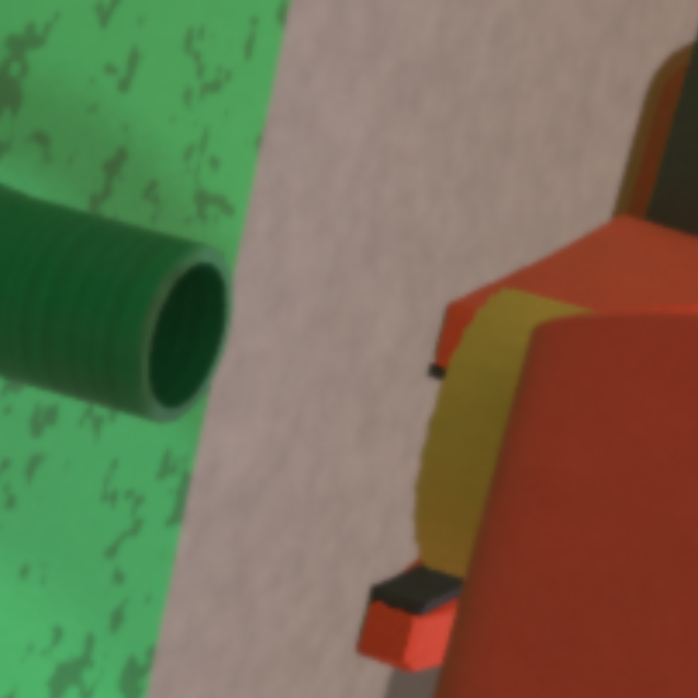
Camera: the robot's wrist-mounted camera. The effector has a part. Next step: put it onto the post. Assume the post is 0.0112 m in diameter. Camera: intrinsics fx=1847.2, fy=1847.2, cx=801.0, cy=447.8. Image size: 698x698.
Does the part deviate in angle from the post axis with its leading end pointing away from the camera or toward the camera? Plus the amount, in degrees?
0°

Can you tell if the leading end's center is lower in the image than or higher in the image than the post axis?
lower

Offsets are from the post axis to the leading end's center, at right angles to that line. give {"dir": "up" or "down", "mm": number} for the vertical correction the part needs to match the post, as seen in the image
{"dir": "up", "mm": 0.8}

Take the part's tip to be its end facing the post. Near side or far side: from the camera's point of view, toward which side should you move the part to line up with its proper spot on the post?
Near side

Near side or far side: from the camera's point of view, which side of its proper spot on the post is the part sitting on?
Far side

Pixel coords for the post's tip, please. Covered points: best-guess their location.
(189, 335)

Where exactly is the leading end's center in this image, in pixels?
(473, 428)

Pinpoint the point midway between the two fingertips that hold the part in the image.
(681, 420)

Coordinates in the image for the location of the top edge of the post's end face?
(215, 246)

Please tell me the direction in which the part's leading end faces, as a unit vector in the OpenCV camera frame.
[-0.96, -0.27, 0.12]

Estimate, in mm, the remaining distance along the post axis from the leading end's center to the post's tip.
17.1 mm

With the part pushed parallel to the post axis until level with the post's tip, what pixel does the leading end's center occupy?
(218, 356)
